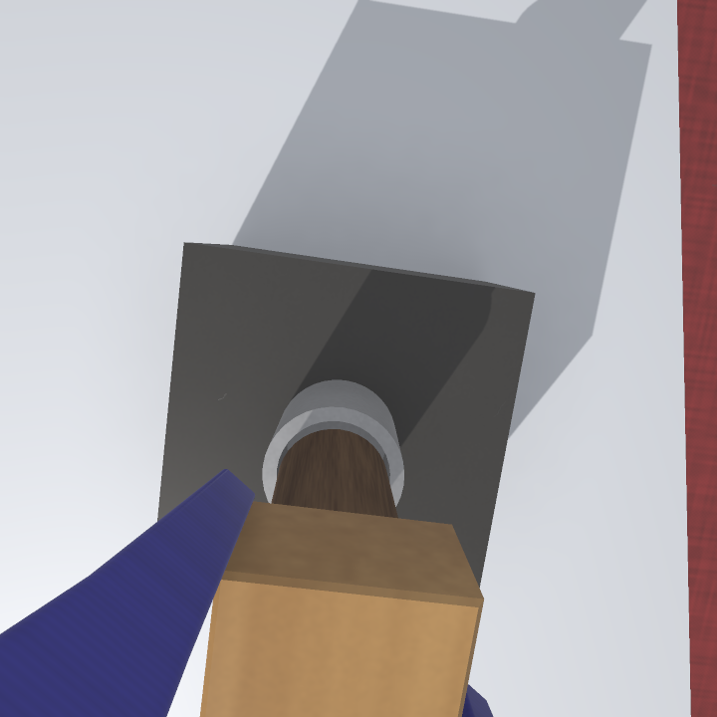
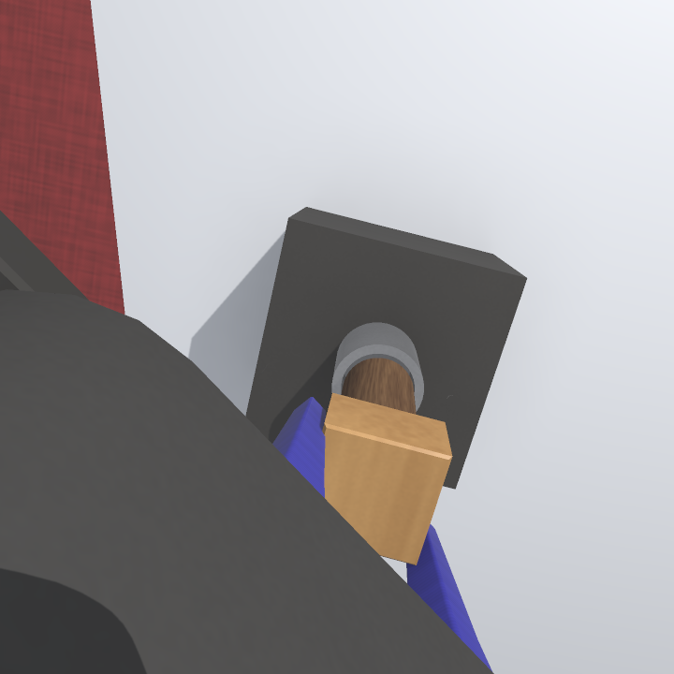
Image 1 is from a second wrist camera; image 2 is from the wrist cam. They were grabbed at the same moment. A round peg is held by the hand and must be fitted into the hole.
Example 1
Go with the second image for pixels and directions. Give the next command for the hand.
It's lined up and straight, so guide it straight in.
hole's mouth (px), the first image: (333, 476)
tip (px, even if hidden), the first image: (332, 477)
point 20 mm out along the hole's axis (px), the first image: (328, 529)
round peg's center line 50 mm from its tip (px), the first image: (333, 692)
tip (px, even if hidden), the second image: (378, 388)
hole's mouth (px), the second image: (377, 388)
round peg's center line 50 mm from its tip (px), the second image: (371, 492)
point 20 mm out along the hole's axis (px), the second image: (378, 421)
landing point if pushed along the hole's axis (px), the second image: (378, 388)
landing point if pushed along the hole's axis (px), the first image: (332, 476)
